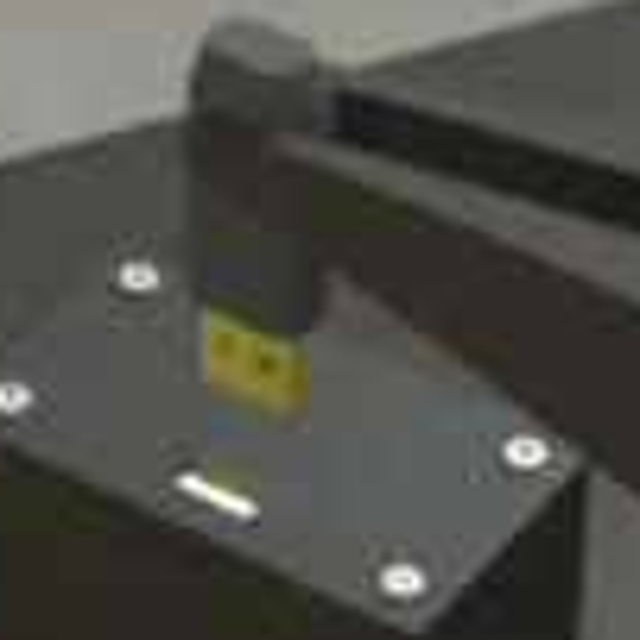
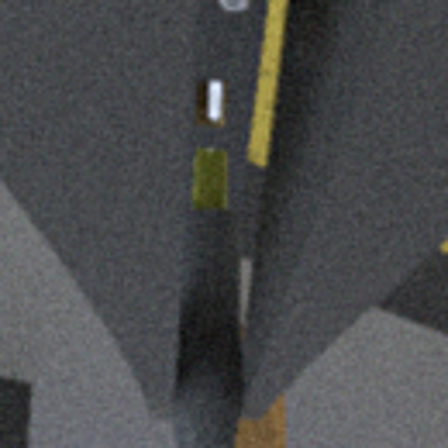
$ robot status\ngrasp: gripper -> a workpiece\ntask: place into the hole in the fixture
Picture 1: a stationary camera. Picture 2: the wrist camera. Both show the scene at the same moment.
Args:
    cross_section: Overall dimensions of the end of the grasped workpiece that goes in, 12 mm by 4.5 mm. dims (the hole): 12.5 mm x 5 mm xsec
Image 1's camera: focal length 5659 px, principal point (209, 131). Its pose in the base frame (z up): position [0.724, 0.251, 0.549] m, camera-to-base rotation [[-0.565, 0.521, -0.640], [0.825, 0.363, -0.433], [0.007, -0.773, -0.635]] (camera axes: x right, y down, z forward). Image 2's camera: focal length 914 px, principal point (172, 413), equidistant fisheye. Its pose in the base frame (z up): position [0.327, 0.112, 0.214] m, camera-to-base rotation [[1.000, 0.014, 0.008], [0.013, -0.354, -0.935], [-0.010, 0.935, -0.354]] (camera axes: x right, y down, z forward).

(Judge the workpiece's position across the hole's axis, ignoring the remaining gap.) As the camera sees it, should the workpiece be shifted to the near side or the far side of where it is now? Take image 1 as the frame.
the far side
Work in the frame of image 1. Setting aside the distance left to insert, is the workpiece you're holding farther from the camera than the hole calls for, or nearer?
Nearer
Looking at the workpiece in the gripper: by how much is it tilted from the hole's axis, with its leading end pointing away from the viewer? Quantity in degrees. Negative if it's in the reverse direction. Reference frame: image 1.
-1.2
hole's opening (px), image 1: (221, 486)
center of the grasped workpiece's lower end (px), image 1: (256, 384)
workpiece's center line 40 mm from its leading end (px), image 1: (259, 102)
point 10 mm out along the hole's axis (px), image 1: (221, 421)
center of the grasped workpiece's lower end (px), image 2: (208, 170)
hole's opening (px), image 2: (210, 104)
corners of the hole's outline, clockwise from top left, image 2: (196, 80), (227, 80), (222, 126), (194, 126)
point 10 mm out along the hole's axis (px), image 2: (211, 149)
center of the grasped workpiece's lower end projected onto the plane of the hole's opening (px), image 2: (207, 88)
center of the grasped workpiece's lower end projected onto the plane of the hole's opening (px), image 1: (254, 497)
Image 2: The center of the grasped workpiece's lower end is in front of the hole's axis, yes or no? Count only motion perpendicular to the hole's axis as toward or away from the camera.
yes
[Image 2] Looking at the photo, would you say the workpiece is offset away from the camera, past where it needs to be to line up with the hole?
No
